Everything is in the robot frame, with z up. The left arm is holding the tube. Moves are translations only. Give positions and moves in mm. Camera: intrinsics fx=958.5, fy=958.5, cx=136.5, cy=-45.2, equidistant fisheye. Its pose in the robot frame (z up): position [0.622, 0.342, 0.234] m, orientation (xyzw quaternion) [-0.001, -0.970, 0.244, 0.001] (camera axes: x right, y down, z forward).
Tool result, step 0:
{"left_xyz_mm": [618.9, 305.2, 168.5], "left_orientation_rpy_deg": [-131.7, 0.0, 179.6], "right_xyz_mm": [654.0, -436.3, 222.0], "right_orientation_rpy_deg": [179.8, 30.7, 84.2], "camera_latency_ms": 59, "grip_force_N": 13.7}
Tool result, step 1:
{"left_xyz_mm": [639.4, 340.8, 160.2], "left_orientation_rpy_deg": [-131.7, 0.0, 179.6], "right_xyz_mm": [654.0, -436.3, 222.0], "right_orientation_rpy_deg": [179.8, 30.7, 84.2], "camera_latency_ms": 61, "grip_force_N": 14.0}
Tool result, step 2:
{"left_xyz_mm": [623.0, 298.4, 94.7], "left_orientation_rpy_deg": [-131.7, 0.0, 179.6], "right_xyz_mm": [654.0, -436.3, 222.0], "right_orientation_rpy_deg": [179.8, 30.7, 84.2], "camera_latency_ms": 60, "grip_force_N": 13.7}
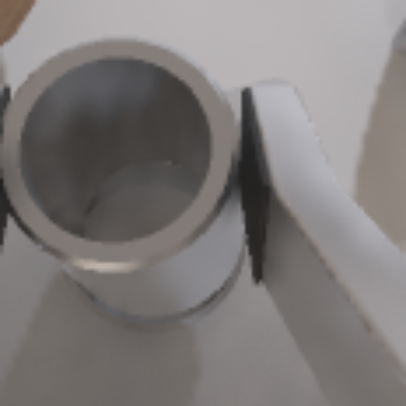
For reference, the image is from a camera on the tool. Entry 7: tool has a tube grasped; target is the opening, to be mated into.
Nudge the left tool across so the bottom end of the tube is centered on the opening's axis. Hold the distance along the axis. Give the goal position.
[623.1, 298.4, 94.7]
